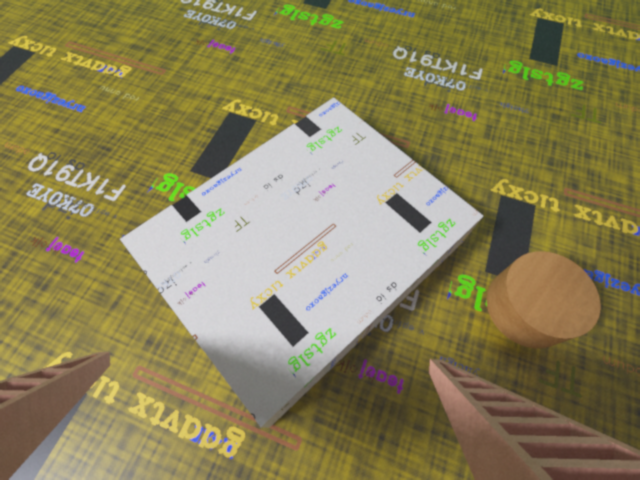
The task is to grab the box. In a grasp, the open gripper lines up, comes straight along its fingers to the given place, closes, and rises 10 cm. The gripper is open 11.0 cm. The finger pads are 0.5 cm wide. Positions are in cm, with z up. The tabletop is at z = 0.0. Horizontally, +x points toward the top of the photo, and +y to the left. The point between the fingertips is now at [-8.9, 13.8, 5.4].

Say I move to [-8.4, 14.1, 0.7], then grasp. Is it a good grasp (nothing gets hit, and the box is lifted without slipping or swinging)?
No.

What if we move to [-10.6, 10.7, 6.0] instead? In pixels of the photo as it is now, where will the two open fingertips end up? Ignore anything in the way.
[186, 411] and [541, 420]

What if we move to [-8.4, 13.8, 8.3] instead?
[64, 324] and [454, 333]

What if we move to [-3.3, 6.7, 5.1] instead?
[317, 223] and [580, 228]
